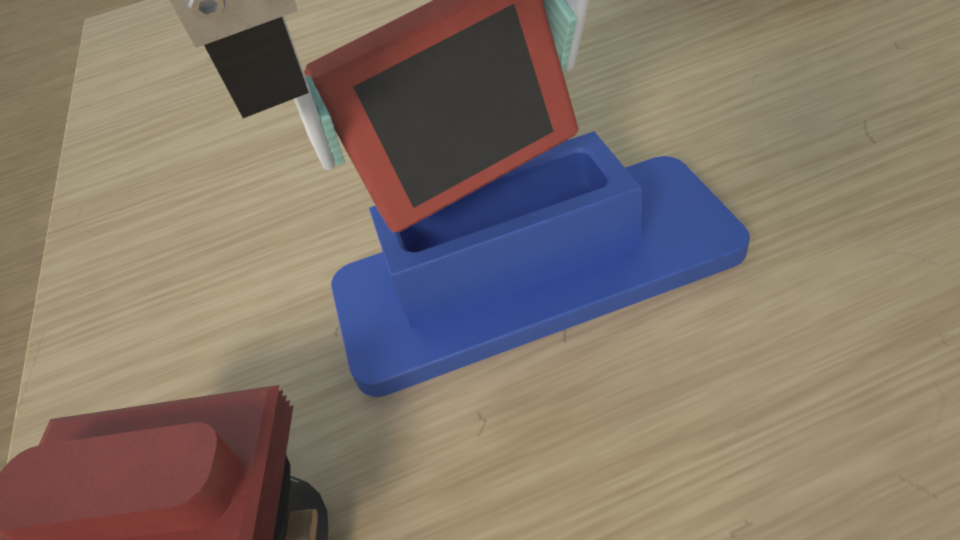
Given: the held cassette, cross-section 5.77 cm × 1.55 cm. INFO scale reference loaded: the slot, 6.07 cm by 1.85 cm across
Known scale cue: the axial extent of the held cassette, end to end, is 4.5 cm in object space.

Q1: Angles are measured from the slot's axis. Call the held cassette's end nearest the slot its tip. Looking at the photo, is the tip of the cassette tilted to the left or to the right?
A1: To the right.

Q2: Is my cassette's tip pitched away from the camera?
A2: No.

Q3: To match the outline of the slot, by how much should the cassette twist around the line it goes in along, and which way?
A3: Clockwise, 7°.

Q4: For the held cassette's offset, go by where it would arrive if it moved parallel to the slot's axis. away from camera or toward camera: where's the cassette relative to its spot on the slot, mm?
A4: toward camera, 0.8 mm

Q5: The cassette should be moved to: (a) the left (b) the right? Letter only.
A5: b

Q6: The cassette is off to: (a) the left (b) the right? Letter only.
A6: a
